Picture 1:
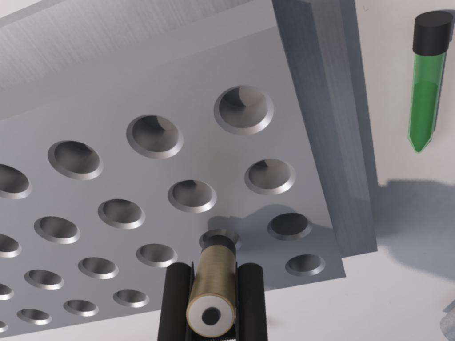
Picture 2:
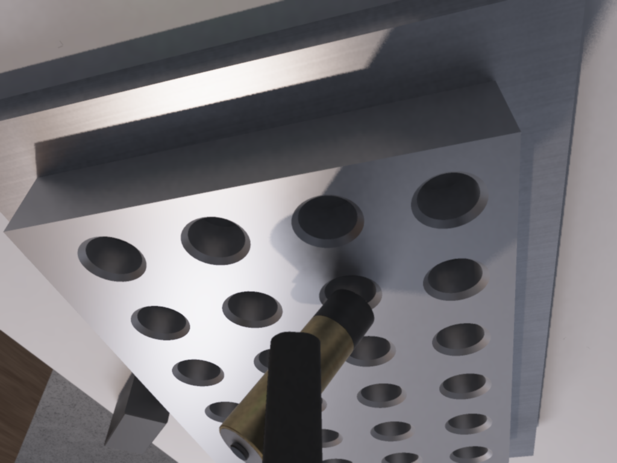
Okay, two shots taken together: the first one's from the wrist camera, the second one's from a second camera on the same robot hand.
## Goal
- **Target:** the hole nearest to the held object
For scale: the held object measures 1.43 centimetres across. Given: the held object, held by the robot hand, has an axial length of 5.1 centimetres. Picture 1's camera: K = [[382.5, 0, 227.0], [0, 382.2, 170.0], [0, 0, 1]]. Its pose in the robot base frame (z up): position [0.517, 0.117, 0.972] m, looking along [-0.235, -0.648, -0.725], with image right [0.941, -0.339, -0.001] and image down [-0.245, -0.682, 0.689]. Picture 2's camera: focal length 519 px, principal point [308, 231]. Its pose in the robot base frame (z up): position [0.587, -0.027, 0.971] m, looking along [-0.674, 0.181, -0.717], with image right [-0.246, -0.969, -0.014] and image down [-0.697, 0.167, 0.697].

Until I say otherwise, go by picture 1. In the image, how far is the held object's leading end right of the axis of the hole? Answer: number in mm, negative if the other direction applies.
-0.5

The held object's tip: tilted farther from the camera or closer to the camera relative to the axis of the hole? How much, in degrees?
Farther, 33.5°

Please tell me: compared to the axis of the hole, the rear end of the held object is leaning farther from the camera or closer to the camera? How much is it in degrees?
Closer, 33.5°

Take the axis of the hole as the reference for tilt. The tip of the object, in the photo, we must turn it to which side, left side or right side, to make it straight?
left

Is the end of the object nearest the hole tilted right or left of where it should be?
right
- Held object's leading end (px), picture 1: [219, 250]
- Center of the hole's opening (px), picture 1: [220, 242]
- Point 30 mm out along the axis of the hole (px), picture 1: [219, 309]
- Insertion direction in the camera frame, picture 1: [0.00, -0.69, 0.72]
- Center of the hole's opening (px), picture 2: [350, 296]
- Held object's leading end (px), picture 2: [353, 307]
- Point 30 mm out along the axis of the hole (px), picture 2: [355, 390]
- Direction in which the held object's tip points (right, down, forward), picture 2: [0.56, -0.56, 0.61]
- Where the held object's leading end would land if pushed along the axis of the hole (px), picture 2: [352, 297]
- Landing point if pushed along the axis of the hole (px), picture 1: [219, 243]
